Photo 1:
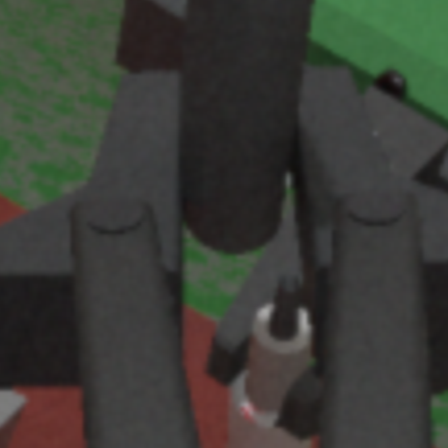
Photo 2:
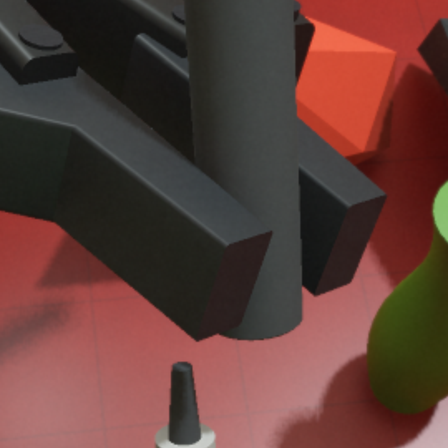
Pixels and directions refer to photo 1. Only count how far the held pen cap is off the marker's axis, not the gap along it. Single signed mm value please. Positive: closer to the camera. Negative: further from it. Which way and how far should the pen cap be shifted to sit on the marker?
4.3
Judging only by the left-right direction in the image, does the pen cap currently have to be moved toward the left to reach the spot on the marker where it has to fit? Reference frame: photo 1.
No
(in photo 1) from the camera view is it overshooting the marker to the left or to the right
to the left
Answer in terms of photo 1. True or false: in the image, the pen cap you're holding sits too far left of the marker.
True
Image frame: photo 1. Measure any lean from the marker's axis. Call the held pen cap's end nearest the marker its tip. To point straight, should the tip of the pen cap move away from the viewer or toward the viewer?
toward
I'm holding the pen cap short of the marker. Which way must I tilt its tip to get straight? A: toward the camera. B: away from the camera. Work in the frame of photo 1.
A
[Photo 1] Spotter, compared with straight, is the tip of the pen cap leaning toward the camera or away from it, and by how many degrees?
Away from the camera, 2°
